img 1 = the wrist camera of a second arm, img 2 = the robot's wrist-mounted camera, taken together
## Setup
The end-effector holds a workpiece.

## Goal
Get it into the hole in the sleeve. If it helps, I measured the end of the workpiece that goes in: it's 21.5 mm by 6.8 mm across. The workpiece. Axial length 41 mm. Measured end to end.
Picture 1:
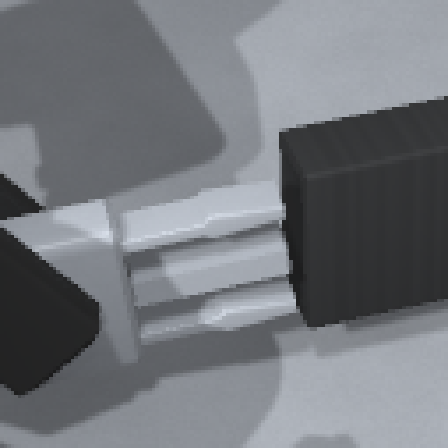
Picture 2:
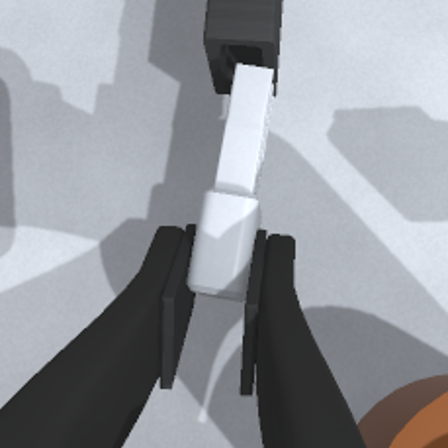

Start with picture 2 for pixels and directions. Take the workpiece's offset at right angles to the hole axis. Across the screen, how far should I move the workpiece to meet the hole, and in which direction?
2.8 mm to the left
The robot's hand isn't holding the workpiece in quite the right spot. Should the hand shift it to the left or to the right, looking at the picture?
It should shift it to the left.
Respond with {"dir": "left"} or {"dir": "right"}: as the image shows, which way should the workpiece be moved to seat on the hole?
{"dir": "left"}
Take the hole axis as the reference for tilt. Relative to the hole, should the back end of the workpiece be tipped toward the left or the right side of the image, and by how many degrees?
Toward the right side, 5 degrees
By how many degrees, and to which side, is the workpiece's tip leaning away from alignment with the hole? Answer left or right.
5 degrees, right
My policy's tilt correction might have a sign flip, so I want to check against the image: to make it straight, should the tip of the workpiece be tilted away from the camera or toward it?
The tip should be tilted away from the camera.
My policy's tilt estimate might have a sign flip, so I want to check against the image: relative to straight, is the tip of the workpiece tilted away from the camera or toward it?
The tip is tilted toward the camera.
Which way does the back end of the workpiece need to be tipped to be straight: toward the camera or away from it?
The back end needs to be tipped toward the camera.
